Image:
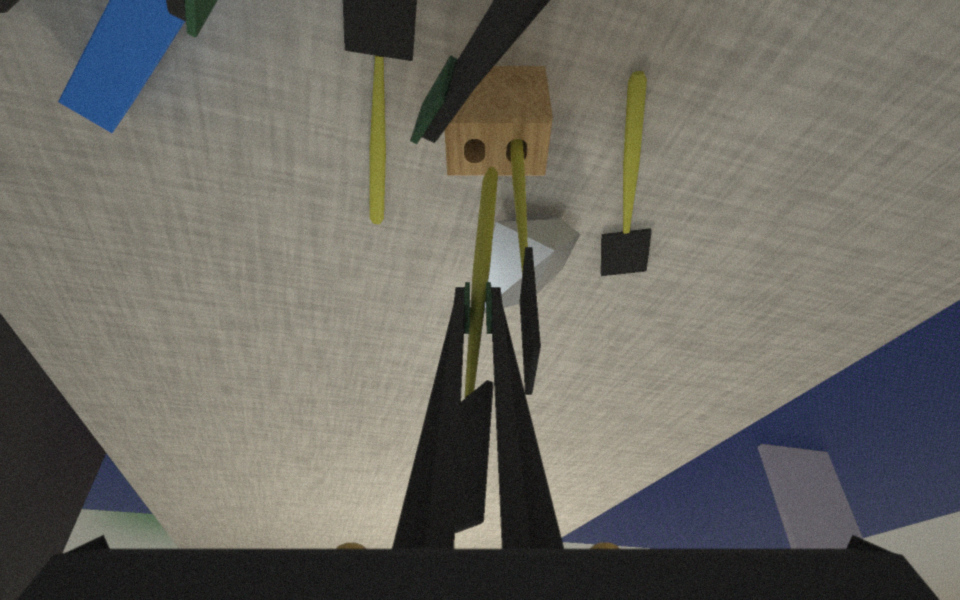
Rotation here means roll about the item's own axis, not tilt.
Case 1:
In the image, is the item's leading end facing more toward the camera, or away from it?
Away
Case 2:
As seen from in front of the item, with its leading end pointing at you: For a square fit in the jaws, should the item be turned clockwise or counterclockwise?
Clockwise
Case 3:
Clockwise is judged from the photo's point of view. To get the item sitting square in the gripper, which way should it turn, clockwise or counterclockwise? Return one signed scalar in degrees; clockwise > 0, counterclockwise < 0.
-26
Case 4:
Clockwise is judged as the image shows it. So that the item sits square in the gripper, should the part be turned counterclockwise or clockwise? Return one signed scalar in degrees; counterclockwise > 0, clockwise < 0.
26
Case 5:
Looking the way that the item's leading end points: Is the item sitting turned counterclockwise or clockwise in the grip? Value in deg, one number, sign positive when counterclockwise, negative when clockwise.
-26
